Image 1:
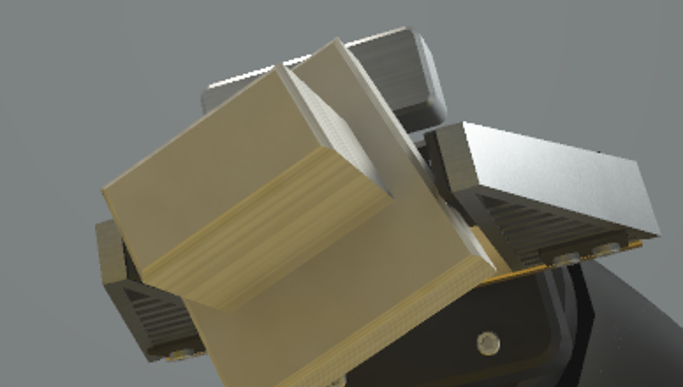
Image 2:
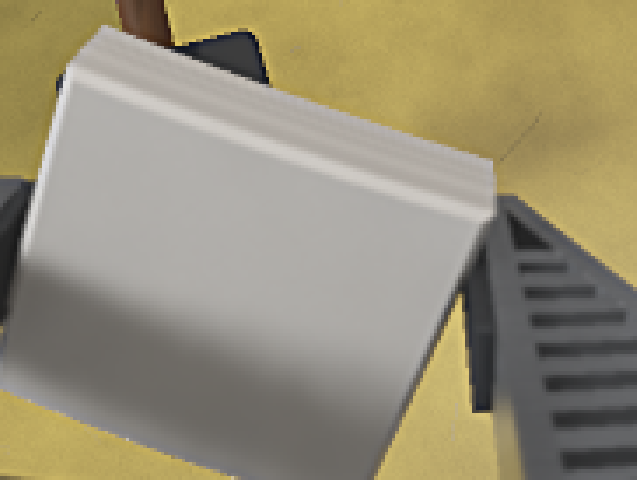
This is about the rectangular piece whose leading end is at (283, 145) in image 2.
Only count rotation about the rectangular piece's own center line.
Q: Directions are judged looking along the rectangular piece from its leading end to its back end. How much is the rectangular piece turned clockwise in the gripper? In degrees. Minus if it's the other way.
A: -19
